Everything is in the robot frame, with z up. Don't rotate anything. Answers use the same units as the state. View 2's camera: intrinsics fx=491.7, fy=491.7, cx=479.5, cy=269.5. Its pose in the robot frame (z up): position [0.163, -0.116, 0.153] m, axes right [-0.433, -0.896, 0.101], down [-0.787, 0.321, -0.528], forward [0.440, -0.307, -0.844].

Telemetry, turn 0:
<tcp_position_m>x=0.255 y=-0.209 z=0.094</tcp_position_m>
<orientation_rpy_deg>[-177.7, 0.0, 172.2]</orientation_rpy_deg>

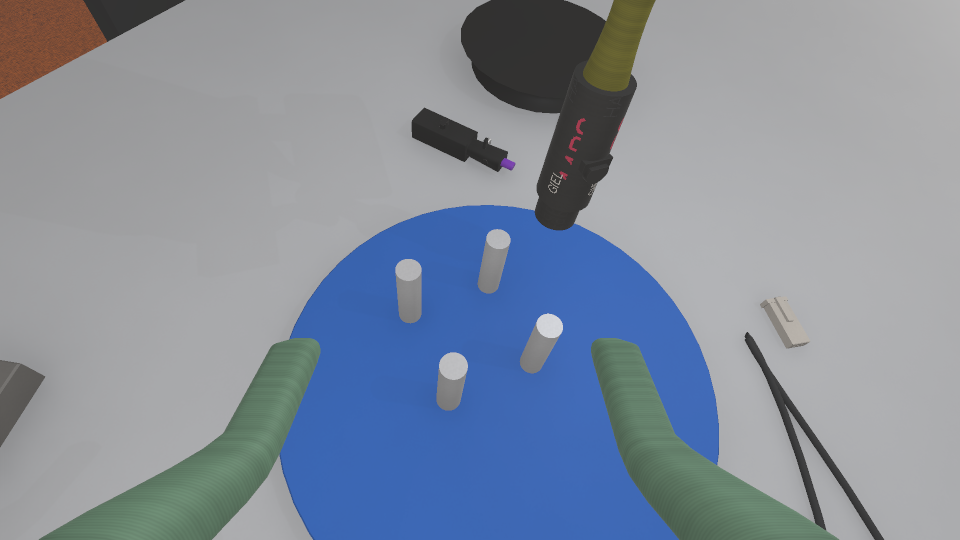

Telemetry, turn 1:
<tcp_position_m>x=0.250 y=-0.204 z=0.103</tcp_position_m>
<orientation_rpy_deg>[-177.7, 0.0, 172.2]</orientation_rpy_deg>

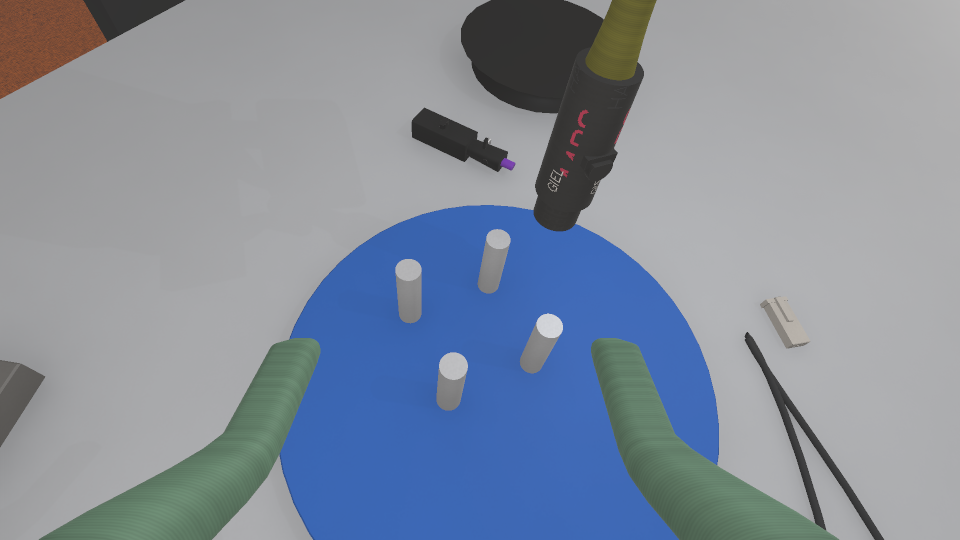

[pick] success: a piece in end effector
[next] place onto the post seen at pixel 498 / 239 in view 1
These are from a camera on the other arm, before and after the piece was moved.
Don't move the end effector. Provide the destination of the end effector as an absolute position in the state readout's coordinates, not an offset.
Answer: x=0.250 y=-0.204 z=0.103

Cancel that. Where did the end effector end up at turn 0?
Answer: x=0.255 y=-0.209 z=0.094

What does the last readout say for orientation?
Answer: [-177.7, 0.0, 172.2]
